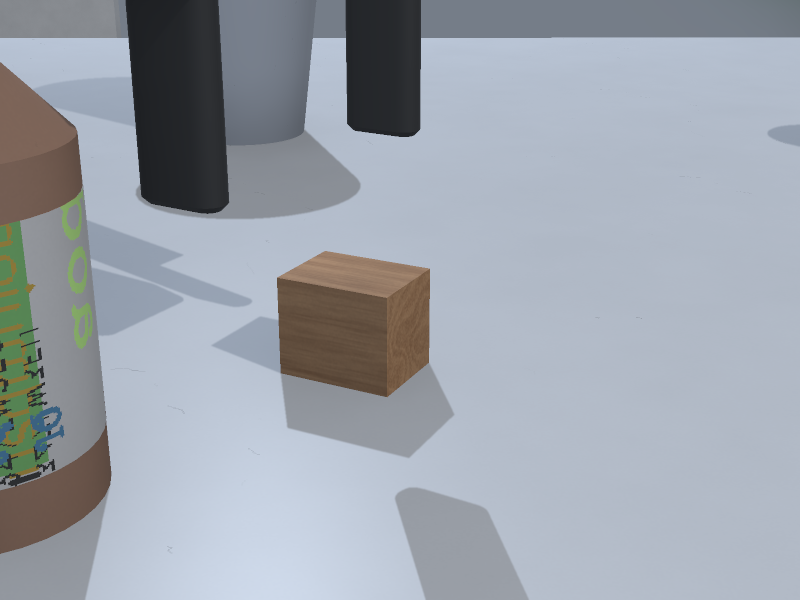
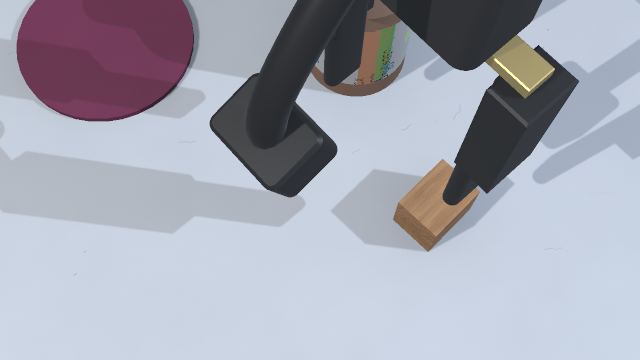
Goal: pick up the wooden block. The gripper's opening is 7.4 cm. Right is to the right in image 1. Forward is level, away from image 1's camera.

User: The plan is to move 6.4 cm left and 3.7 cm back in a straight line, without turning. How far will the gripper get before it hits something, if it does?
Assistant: About 1.5 cm
